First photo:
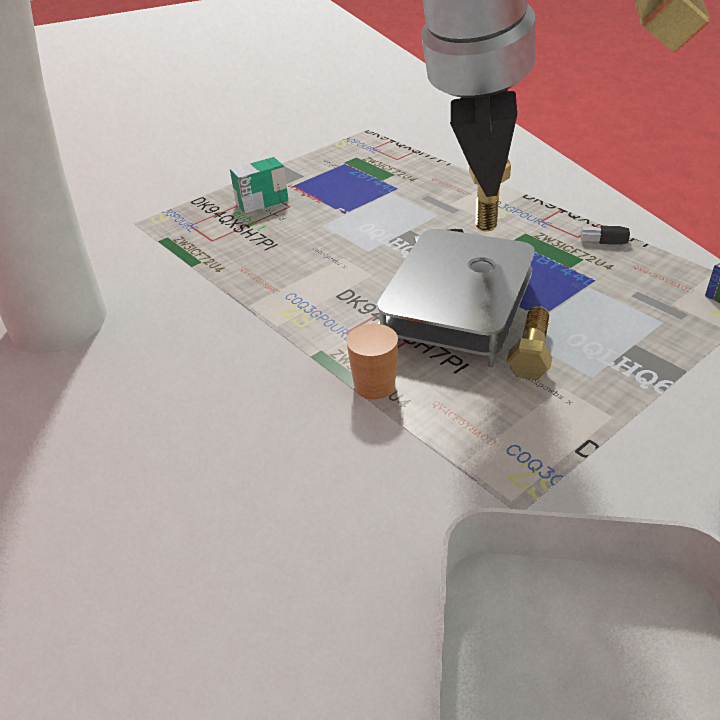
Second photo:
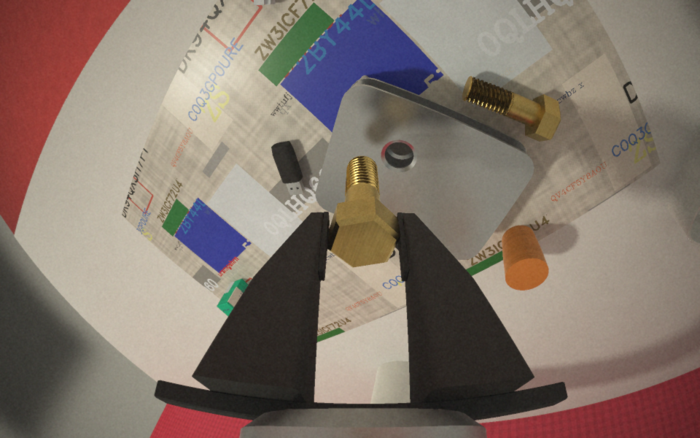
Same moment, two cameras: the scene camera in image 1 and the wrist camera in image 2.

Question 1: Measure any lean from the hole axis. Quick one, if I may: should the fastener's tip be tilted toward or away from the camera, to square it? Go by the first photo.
Toward
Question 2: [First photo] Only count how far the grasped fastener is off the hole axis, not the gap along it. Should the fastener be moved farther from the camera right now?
No
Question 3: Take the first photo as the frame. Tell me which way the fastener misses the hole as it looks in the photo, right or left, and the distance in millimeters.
Right, 1.5 millimeters
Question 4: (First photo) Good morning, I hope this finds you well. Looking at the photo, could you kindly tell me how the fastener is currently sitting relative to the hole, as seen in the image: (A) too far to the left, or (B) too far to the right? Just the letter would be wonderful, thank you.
B
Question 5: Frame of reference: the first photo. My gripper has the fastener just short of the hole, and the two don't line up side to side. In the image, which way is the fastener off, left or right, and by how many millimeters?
Right, 1.5 mm
